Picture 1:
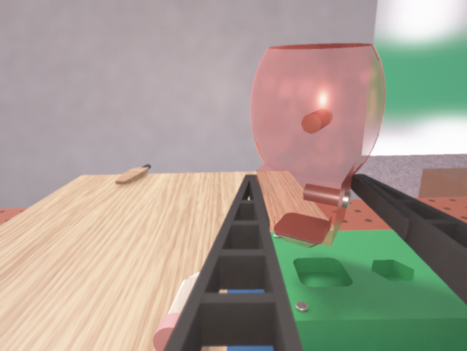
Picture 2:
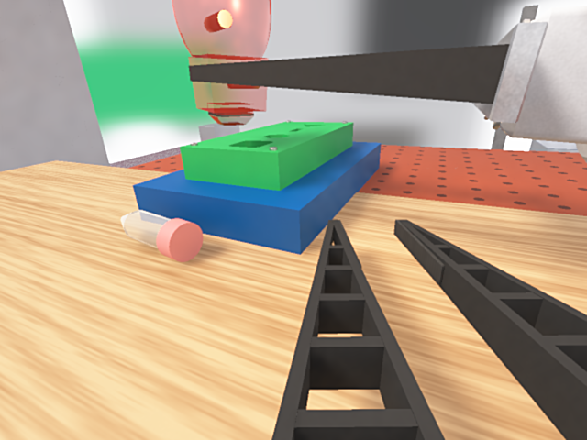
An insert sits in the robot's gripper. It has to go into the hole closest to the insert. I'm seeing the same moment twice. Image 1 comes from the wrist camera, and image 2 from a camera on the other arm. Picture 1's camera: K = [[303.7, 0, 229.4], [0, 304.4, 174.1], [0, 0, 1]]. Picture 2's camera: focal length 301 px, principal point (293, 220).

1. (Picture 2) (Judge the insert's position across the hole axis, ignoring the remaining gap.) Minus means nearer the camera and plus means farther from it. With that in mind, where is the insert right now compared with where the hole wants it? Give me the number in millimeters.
-1.5 mm

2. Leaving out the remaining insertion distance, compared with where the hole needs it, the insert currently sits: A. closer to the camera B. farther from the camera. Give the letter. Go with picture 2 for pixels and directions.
A

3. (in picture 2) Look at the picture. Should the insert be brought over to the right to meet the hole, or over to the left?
right

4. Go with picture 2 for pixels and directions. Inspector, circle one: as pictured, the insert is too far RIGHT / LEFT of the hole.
Left

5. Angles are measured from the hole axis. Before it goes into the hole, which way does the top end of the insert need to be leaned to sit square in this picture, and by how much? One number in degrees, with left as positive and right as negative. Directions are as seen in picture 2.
3°

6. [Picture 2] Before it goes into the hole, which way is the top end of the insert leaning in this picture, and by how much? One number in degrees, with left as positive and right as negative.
-3°

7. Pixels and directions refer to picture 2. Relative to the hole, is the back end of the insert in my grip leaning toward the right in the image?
Yes
